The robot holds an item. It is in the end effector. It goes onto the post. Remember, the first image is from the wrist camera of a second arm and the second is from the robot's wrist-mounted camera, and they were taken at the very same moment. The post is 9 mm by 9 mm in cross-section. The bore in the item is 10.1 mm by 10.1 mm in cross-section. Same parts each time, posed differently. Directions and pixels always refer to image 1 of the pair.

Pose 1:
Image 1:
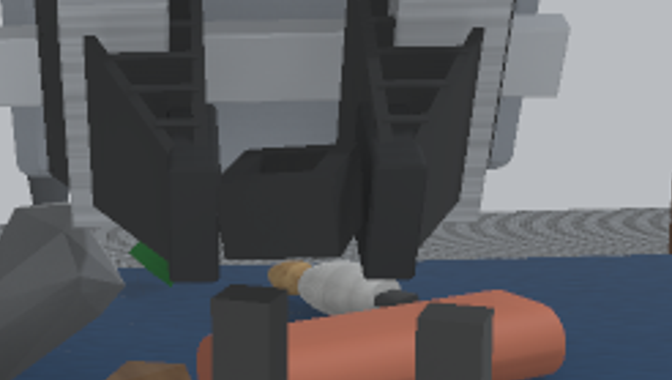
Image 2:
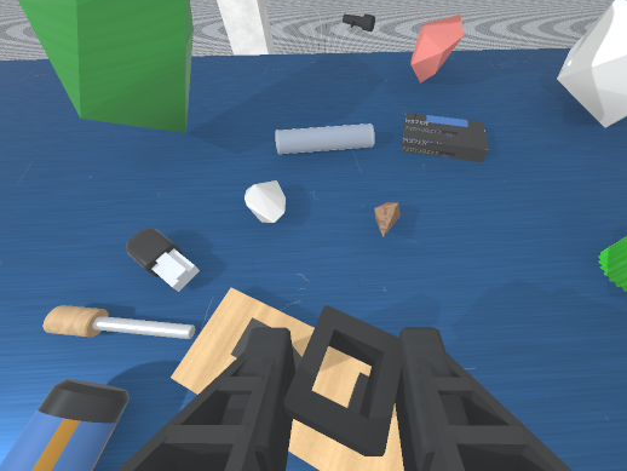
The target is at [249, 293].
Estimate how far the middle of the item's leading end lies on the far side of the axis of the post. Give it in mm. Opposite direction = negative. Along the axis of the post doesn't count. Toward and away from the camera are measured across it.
-2.8
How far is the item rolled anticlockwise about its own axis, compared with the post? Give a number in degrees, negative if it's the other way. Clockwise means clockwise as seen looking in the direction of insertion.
2.0
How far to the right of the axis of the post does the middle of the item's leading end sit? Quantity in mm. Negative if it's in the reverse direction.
6.9
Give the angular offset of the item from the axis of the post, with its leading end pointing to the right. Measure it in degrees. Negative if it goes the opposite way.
7.5
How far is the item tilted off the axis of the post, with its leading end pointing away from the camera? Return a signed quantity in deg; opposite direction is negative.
6.0
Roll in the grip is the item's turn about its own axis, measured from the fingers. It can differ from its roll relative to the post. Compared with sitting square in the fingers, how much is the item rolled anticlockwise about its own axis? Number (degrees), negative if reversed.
-20.5
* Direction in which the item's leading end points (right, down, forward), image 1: [0.17, 0.95, 0.28]
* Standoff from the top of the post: 9.0 mm

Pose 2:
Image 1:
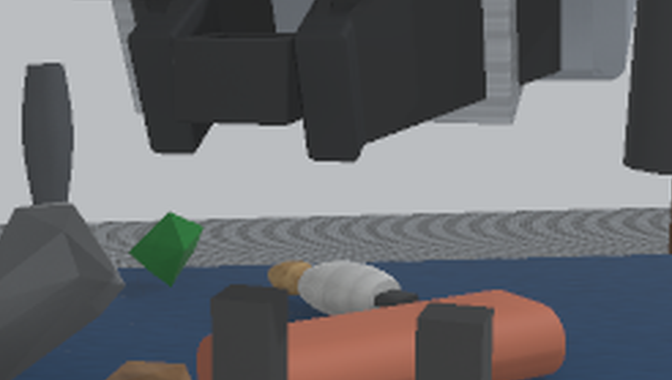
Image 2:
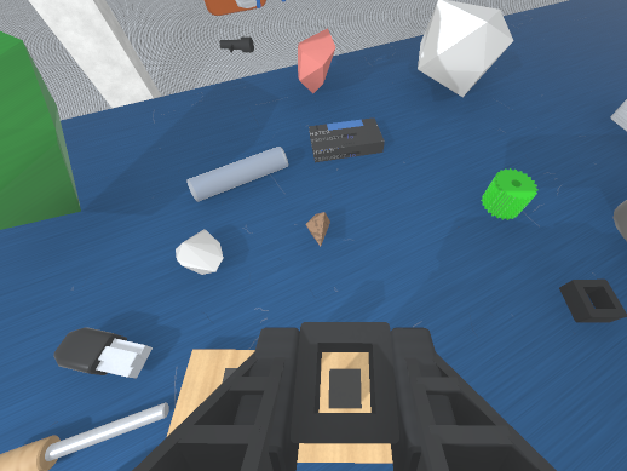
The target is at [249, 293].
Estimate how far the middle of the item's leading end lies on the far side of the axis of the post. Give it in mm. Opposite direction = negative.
0.0
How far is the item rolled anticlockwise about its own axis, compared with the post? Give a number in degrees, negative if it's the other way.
0.0
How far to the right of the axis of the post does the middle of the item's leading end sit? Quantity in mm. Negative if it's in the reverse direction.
0.0
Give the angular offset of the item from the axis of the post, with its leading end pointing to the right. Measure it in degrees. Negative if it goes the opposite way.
0.0
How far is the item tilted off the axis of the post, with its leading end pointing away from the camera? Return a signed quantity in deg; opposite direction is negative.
0.0
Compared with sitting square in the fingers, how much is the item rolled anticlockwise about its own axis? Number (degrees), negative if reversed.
0.0
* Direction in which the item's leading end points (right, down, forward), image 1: [0.02, 0.98, 0.20]
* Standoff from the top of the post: 26.5 mm

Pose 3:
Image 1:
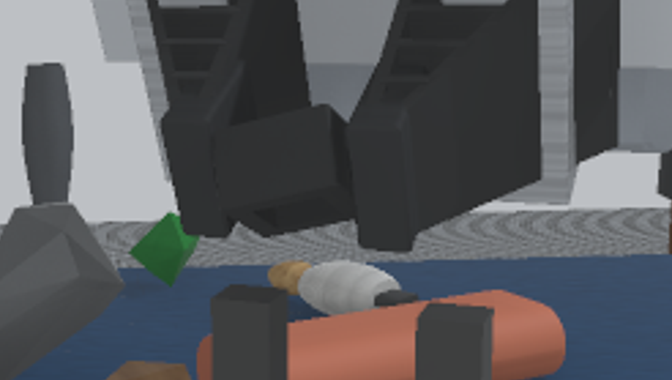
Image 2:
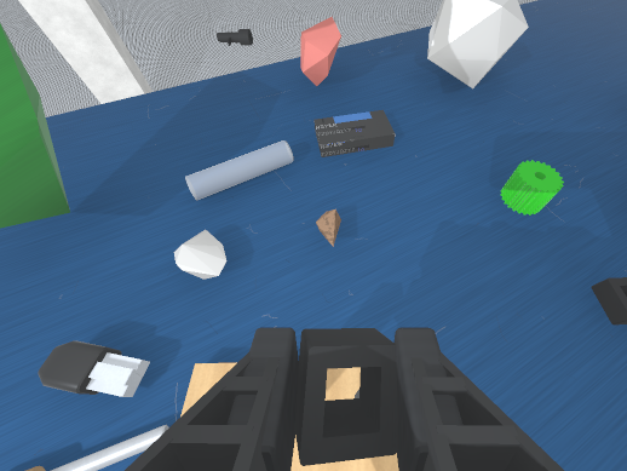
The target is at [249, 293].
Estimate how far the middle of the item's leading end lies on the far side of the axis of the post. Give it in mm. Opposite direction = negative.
-9.4
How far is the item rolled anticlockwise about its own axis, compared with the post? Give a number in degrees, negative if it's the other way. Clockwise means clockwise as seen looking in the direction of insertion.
-1.0
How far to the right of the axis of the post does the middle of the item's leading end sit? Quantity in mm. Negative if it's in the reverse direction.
6.9
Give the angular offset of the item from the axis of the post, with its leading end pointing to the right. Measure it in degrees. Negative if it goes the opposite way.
6.1
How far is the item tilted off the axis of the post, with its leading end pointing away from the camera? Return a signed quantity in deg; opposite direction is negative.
-29.1
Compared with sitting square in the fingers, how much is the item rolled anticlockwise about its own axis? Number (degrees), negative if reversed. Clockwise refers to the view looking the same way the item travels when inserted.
-3.5
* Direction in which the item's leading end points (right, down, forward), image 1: [0.07, 0.95, -0.31]
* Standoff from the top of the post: 14.1 mm
